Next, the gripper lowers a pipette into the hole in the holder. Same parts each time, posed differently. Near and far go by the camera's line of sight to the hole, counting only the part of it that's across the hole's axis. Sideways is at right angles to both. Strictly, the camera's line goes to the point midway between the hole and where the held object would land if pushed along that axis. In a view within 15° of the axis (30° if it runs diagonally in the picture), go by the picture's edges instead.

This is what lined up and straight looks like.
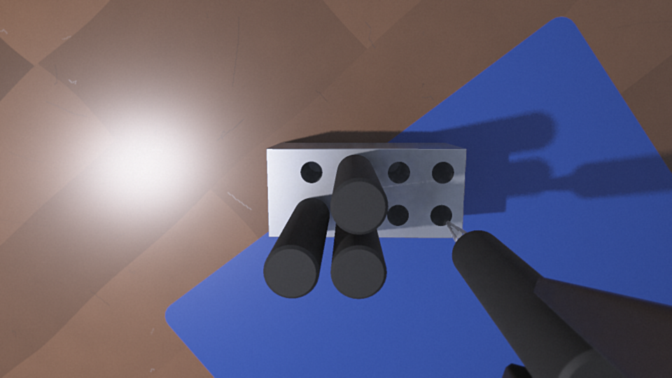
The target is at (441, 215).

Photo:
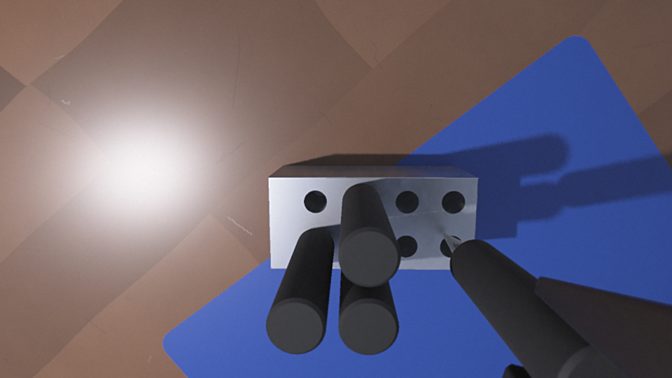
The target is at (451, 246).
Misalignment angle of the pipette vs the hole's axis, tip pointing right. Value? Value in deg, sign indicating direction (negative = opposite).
-1
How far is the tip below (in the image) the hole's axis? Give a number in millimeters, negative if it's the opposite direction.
-6.2
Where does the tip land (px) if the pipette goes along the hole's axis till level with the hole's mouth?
(443, 233)
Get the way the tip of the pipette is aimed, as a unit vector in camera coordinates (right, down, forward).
[0.01, -0.11, 0.99]

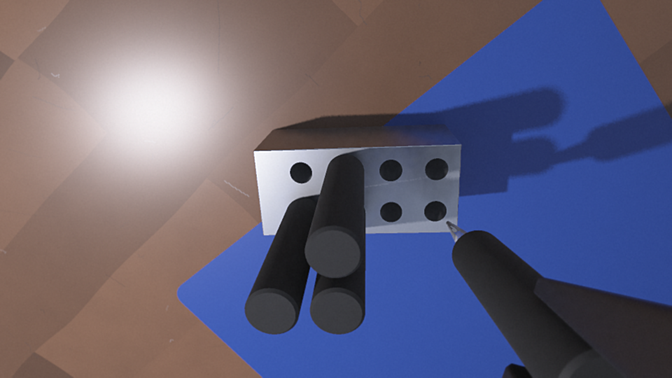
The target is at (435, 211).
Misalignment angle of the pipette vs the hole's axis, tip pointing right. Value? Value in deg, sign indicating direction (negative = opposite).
-6
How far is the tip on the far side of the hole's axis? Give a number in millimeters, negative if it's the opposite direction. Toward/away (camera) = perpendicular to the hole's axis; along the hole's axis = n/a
2.5
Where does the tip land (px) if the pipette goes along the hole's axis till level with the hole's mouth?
(443, 213)
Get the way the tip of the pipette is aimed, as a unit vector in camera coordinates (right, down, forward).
[0.02, -0.16, 0.99]

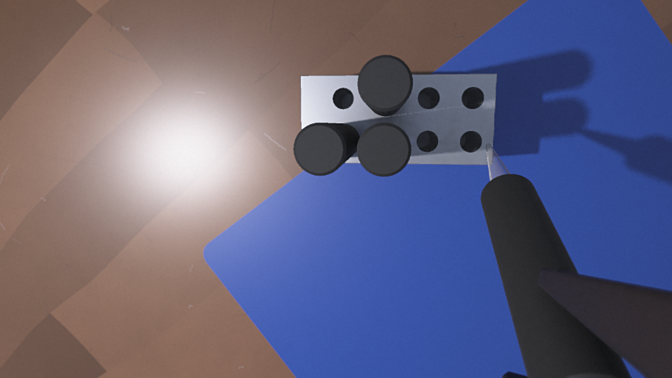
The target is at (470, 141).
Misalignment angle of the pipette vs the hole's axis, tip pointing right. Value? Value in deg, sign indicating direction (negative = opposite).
3
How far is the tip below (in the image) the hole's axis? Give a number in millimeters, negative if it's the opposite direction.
0.5
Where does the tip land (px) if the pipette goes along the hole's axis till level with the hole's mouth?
(474, 142)
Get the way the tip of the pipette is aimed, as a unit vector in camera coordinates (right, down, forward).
[0.15, -0.47, 0.87]

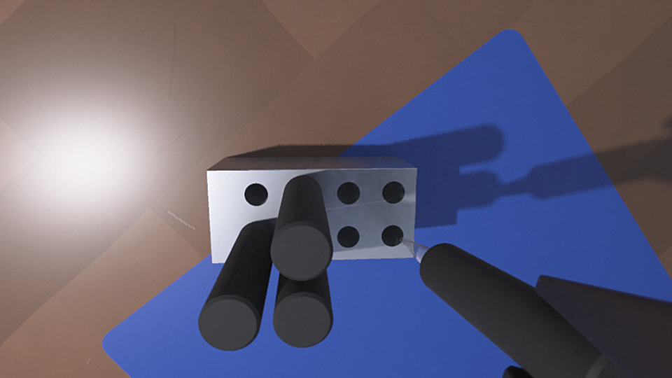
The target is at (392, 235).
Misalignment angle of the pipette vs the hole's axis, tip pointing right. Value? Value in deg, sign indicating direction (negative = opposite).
-6
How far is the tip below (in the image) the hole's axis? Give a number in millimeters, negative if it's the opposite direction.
-1.3
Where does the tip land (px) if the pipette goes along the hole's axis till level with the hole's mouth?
(397, 233)
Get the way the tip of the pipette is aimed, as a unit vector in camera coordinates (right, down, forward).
[-0.19, -0.10, 0.98]

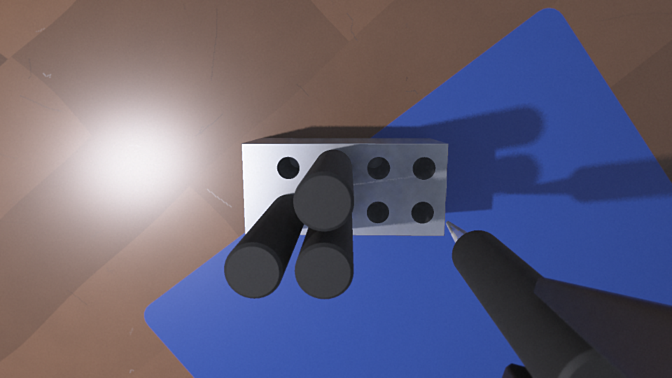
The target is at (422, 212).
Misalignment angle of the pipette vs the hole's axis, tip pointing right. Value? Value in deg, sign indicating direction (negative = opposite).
0
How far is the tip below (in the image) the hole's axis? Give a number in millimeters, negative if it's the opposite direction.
2.8
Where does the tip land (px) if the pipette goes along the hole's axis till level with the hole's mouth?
(444, 218)
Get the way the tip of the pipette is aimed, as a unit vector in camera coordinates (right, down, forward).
[0.02, -0.16, 0.99]

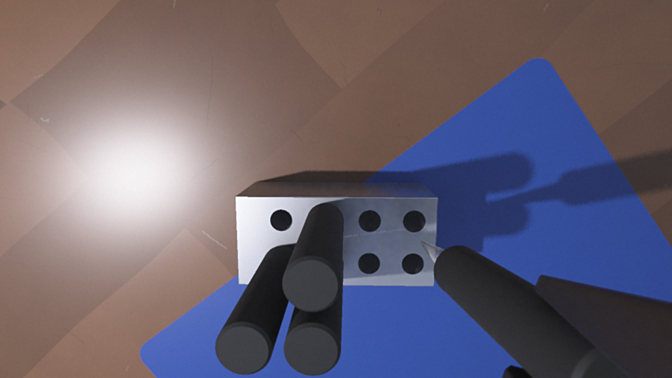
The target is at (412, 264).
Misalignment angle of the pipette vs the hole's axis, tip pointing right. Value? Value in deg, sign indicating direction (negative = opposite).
-8
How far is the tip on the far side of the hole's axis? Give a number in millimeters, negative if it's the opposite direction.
-10.5
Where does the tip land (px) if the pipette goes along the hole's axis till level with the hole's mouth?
(419, 237)
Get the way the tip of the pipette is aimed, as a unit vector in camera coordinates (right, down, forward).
[-0.09, -0.08, 0.99]
